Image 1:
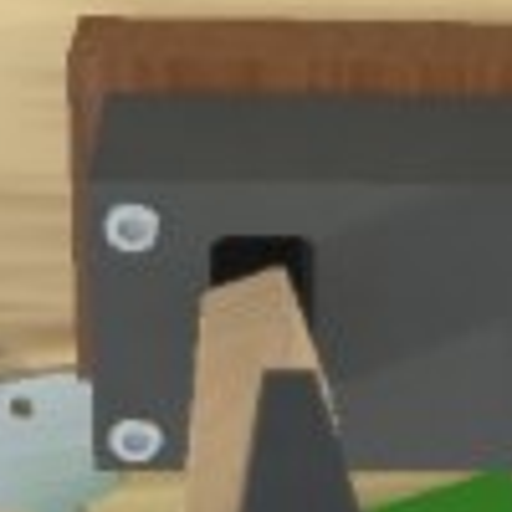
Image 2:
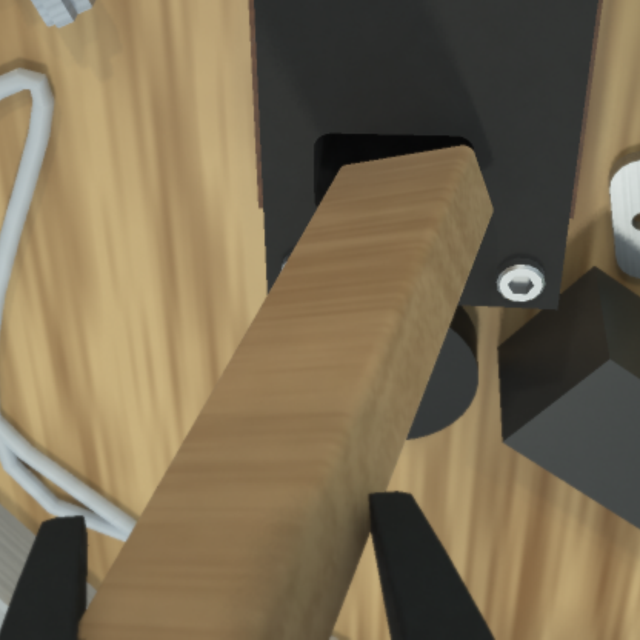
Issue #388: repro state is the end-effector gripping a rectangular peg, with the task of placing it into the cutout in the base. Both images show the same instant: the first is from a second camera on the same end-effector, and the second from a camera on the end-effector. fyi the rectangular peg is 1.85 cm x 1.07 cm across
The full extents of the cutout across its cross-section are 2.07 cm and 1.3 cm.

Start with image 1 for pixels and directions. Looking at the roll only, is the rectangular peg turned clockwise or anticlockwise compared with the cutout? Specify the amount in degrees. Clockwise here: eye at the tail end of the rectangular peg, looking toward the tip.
20° anticlockwise
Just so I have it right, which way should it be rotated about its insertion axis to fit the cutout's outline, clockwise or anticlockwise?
Clockwise
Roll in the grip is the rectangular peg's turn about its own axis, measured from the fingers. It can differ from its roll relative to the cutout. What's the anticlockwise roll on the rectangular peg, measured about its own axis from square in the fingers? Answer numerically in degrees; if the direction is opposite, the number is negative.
+20
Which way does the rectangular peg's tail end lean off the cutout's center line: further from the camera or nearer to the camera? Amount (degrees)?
13° nearer
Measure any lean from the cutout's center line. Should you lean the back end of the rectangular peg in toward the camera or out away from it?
away
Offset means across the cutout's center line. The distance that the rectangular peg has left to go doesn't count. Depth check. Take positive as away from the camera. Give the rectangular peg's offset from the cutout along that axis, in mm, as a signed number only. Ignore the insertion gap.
+3
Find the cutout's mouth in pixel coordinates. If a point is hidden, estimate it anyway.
(261, 311)
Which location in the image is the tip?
(266, 349)
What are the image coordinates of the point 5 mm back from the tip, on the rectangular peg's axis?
(267, 361)
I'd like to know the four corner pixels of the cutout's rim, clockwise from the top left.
(209, 235), (316, 235), (311, 384), (208, 383)
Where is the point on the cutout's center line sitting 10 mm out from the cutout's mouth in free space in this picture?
(263, 352)
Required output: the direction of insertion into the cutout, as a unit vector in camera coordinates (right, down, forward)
[-0.05, -0.38, 0.92]
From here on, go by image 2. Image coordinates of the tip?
(414, 190)
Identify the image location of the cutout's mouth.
(392, 176)
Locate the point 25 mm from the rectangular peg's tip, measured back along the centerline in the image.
(359, 307)
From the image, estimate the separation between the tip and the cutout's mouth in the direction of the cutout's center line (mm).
4
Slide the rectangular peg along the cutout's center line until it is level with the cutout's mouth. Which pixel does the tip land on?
(415, 173)
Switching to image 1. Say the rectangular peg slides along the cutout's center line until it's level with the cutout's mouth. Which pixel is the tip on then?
(266, 332)
